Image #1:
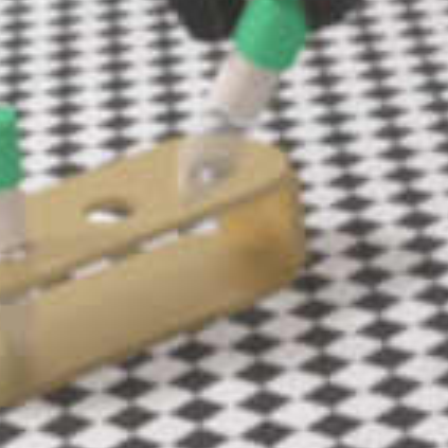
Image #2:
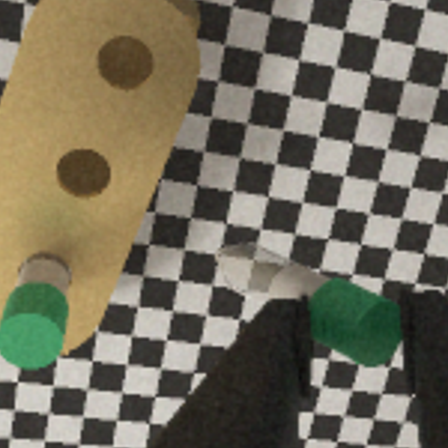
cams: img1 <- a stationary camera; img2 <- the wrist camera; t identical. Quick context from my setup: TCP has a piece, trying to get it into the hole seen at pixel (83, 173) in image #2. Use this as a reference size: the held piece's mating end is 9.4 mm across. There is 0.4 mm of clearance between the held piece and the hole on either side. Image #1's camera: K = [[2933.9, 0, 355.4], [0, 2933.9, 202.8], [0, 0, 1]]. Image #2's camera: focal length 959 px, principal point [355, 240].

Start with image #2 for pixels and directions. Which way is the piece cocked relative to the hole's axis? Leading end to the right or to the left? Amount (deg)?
30° left

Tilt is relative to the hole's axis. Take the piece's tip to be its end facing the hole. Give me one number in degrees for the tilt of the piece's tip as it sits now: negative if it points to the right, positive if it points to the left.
+30°

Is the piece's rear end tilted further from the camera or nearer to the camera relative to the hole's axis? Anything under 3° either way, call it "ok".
Nearer

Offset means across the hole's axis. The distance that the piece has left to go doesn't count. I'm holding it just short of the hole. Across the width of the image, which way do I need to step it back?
To the left.

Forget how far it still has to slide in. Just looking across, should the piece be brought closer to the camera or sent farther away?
closer

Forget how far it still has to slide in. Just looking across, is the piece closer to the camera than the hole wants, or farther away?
farther away
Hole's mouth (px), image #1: [110, 209]
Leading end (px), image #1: [185, 202]
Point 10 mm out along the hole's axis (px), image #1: [103, 158]
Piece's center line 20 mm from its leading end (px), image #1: [231, 113]
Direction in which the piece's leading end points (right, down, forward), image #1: [-0.41, 0.75, 0.52]
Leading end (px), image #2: [219, 253]
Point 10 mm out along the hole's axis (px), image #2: [79, 193]
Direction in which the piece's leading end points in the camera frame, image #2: [-0.66, -0.27, 0.70]
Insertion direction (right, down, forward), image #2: [-0.18, -0.42, 0.89]
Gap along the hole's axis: 10.3 mm
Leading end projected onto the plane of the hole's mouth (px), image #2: [216, 231]
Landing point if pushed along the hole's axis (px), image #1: [191, 256]
